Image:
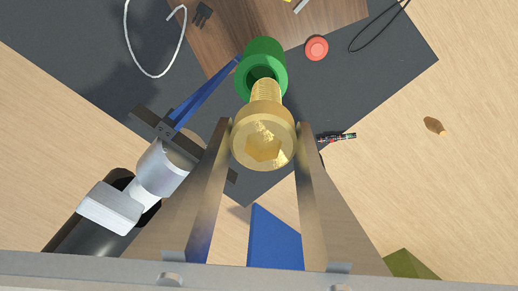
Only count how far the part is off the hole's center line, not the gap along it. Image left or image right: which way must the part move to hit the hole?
Image left
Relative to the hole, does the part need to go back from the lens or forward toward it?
Forward toward the lens, 4 mm.
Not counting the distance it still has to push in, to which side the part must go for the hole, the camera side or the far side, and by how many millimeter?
To the camera side, 4 mm.
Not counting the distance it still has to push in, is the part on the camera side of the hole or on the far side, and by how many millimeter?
On the far side, 4 mm.
